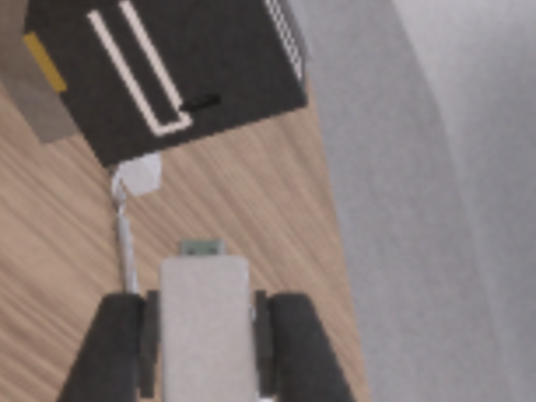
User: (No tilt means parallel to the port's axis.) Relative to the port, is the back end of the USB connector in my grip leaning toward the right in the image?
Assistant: Yes
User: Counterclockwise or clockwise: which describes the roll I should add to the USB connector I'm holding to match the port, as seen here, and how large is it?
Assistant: Counterclockwise, 22°.
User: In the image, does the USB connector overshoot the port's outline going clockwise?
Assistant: Yes.
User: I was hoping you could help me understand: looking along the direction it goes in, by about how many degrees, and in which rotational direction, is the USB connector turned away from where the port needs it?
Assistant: 22° clockwise
